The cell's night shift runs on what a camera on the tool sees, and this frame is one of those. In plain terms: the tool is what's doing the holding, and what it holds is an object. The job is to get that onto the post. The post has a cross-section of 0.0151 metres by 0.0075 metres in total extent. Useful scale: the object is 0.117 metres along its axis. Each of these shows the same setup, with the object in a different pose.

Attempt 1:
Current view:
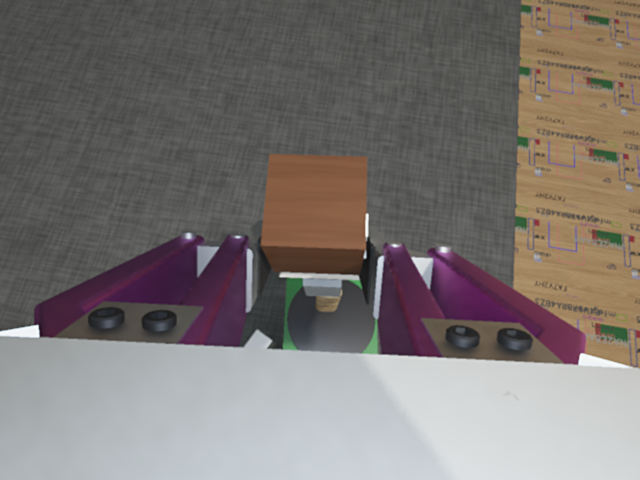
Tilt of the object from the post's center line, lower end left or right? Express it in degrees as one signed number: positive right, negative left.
3
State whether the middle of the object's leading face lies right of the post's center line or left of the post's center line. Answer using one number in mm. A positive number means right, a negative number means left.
-4.3
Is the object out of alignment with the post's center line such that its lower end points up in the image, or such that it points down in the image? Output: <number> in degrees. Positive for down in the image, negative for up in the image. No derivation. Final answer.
0
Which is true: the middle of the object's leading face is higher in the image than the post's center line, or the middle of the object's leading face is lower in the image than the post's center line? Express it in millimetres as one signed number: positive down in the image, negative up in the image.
0.9
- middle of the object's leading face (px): x=323, y=286

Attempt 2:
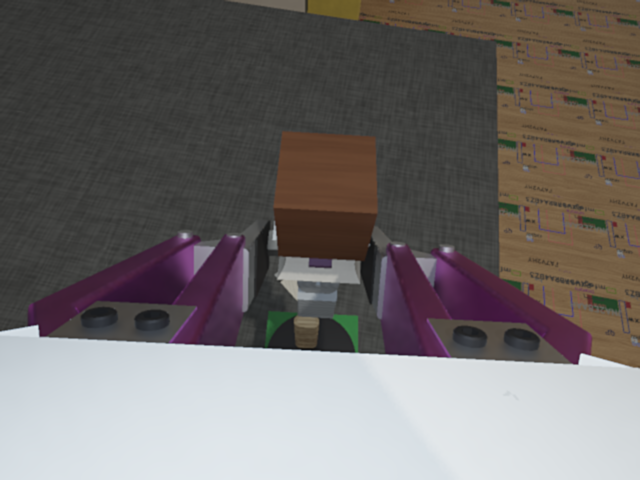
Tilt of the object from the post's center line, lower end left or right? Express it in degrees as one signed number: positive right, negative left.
0
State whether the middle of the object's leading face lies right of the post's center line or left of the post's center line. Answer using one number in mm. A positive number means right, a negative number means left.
5.0
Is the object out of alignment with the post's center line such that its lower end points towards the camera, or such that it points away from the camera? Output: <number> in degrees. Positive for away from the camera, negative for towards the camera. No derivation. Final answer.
-1
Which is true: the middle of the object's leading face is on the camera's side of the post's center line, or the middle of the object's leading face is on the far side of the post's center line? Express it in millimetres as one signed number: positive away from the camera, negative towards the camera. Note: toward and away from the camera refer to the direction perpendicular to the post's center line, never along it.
-0.7
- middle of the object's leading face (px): x=315, y=307

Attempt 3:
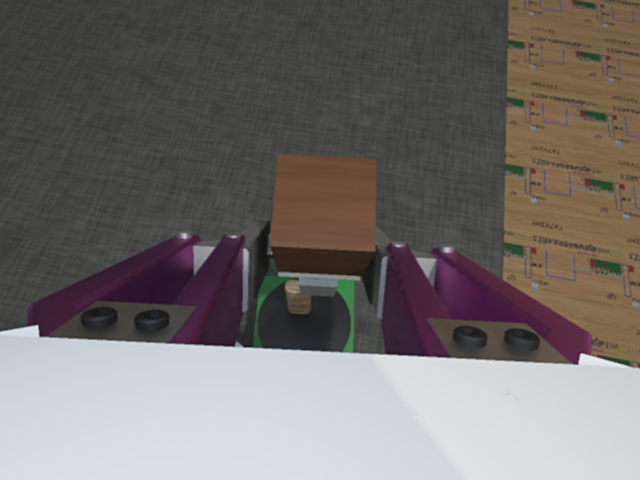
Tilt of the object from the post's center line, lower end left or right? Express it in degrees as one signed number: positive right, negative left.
0
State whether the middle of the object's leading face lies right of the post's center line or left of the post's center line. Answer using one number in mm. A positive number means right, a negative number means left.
10.9
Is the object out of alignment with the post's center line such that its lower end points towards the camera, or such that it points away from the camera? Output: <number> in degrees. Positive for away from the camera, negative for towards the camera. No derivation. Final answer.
5
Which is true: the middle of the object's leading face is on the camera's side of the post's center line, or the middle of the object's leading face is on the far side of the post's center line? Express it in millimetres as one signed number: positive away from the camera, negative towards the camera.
-0.4
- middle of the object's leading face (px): x=317, y=285

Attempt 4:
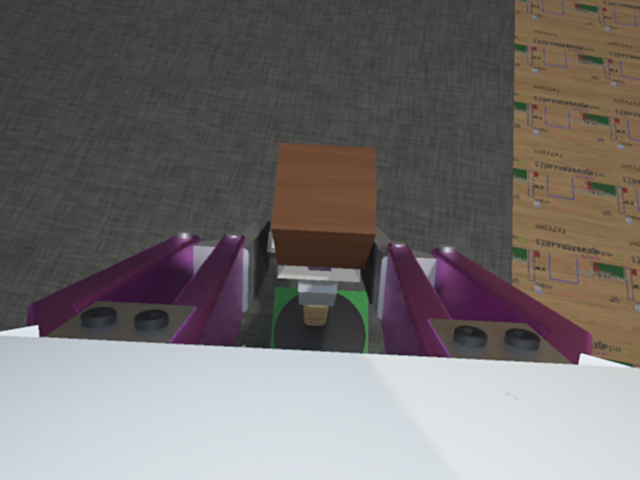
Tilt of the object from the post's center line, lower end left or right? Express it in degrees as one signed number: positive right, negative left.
0
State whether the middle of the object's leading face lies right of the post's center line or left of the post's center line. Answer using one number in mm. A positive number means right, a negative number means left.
0.0
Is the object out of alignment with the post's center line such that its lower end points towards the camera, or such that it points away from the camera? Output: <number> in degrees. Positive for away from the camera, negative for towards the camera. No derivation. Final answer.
0
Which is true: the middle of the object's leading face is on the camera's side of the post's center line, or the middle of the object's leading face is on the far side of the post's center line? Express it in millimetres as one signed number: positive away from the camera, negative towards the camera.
0.0
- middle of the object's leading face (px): x=316, y=295

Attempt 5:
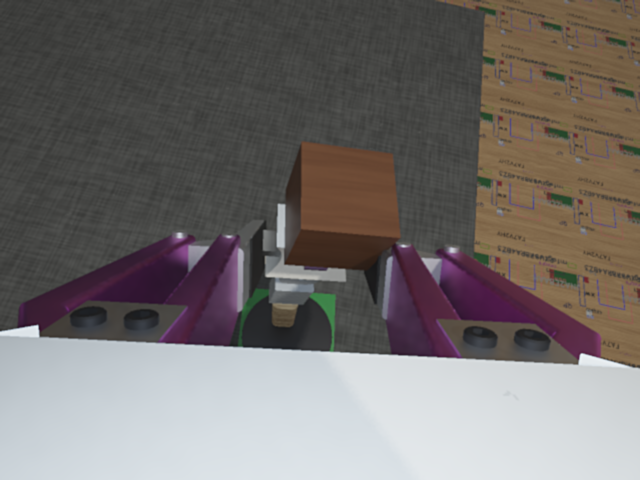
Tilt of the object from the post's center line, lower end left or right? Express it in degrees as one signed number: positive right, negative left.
-7
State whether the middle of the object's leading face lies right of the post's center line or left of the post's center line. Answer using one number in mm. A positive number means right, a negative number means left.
0.0
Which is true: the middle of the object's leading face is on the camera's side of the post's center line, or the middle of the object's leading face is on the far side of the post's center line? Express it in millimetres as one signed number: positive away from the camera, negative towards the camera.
0.0
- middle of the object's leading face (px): x=286, y=293

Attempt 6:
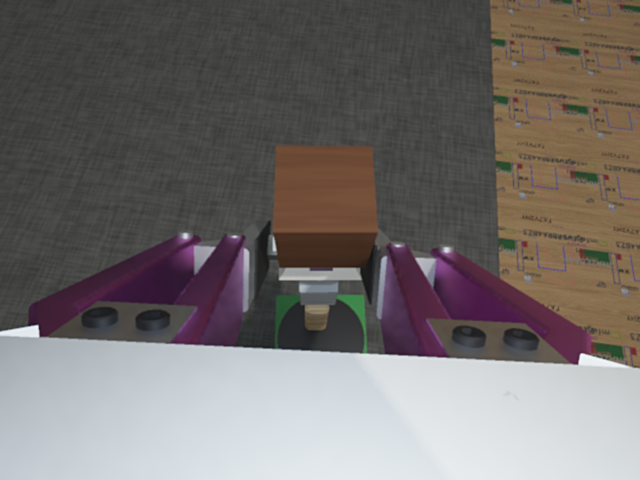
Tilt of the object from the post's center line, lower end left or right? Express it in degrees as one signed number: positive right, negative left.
0
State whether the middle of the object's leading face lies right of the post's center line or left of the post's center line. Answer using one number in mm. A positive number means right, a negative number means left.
-0.2
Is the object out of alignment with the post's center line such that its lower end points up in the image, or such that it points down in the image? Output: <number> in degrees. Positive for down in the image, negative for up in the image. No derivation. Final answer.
0
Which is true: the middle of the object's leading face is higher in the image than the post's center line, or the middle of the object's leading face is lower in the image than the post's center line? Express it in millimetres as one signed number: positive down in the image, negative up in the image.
-0.1
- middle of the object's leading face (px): x=317, y=294
